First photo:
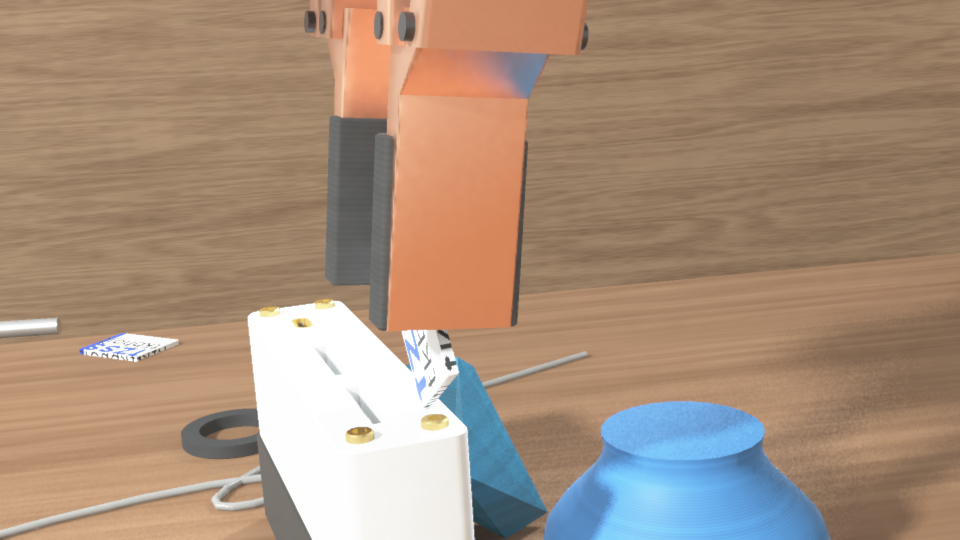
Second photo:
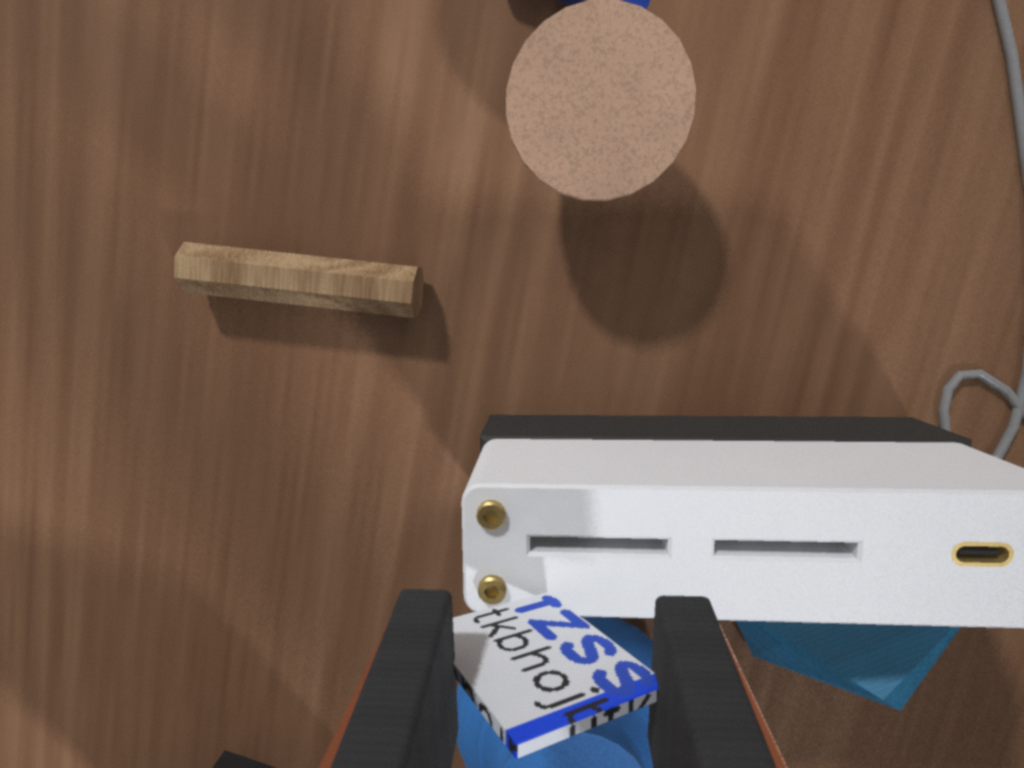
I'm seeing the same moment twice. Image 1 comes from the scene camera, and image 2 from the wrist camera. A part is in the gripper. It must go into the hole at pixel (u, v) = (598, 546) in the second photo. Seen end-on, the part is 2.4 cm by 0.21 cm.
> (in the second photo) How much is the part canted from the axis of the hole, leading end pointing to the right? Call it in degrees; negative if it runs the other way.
-32
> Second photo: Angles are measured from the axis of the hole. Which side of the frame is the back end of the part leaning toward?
Right
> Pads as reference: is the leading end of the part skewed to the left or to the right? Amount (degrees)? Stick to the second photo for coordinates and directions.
left, 32°
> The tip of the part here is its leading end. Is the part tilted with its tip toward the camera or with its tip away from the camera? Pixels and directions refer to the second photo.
It's tilted 3° with its tip away from the camera.
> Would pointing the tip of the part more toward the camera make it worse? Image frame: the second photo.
No
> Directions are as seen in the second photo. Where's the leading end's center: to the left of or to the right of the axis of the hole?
left
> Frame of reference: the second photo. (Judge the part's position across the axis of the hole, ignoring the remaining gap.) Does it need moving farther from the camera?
No.
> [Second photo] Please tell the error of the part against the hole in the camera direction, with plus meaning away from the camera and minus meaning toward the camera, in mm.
+10.3 mm
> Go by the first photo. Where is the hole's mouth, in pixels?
[366, 402]
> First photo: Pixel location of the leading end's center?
[439, 392]
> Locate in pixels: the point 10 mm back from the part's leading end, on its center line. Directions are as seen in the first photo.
[426, 341]
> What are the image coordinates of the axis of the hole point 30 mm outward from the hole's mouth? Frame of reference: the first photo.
[353, 256]
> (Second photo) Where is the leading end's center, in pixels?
[489, 613]
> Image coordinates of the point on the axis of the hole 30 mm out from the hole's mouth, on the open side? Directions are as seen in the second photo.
[614, 642]
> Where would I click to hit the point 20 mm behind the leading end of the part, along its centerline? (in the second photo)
[549, 671]
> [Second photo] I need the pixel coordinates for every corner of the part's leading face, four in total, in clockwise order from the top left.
[423, 625], [547, 591], [547, 602], [424, 637]
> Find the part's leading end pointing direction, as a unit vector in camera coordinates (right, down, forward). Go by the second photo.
[-0.47, -0.10, 0.88]
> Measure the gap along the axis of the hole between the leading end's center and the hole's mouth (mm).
6.4 mm
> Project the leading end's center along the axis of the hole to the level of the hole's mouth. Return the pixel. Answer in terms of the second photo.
[492, 594]
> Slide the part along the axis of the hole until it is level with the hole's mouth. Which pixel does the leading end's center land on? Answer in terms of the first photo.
[441, 424]
